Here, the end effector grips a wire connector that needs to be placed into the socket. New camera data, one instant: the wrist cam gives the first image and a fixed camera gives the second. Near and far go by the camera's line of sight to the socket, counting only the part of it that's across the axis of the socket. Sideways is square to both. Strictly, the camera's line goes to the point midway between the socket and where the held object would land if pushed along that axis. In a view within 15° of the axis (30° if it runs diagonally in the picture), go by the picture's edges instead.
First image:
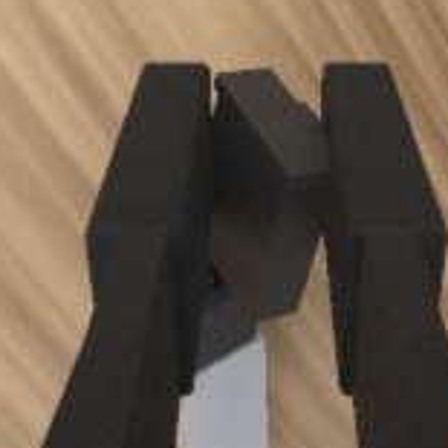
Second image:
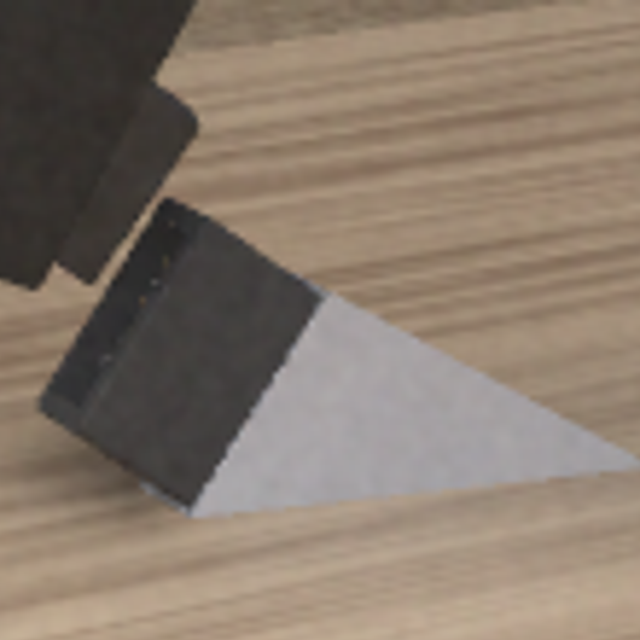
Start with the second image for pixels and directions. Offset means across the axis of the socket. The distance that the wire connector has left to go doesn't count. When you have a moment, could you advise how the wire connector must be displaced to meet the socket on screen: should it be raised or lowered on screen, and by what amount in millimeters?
Lowered, 9.3 mm
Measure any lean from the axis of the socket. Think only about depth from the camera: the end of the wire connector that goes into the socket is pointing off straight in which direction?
Toward the camera
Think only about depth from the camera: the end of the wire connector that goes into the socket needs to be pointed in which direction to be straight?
Away from the camera
